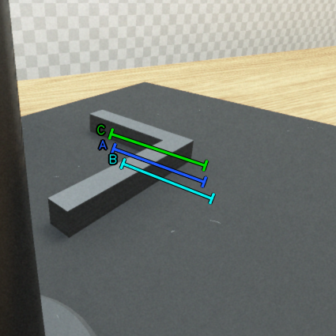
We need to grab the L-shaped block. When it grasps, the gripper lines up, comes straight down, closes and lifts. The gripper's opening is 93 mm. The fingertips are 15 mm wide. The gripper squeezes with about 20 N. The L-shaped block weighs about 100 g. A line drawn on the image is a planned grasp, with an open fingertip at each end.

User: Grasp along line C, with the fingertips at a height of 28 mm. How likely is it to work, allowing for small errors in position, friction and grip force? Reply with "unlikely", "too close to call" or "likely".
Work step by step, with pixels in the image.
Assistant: Open fingertips: [111, 133] and [205, 165]
Way in: clear.
Between the pads: nothing. They close 6 mm short of it.
Answer: unlikely
